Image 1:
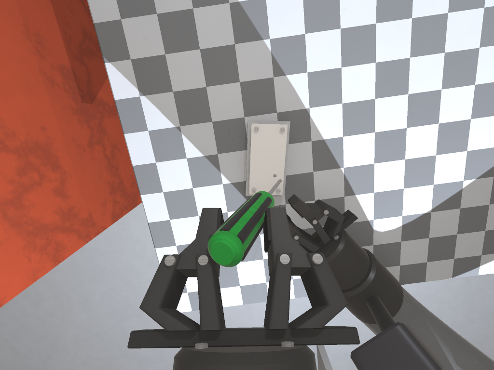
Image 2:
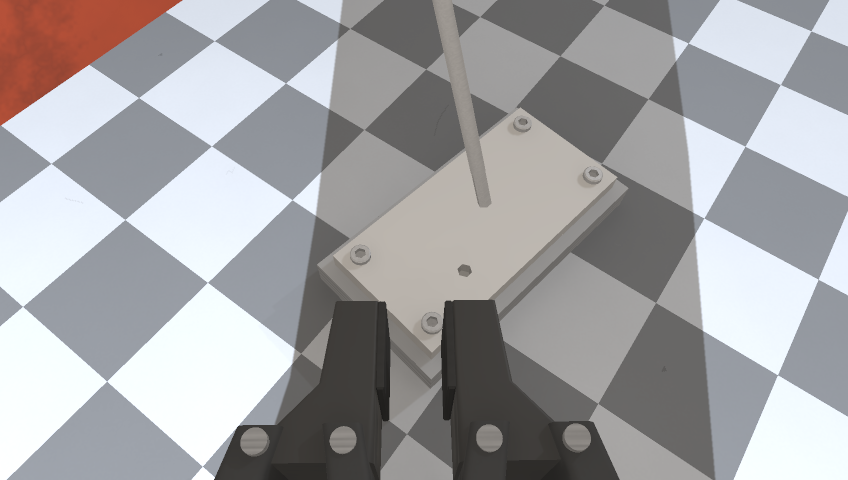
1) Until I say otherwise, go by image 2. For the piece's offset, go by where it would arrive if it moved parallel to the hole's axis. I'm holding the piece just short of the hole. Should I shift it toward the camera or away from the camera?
I should shift it toward the camera.
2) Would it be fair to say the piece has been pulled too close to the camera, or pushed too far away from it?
pushed
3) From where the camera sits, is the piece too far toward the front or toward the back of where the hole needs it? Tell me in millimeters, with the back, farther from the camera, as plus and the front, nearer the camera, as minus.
+1.2 mm
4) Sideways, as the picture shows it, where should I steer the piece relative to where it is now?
Further left
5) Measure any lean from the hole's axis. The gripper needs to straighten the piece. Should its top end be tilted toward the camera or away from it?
toward
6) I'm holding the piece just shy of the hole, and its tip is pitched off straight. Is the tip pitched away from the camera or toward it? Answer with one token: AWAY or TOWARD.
TOWARD
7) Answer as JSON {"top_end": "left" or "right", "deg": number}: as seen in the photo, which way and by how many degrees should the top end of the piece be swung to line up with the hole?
{"top_end": "right", "deg": 16}
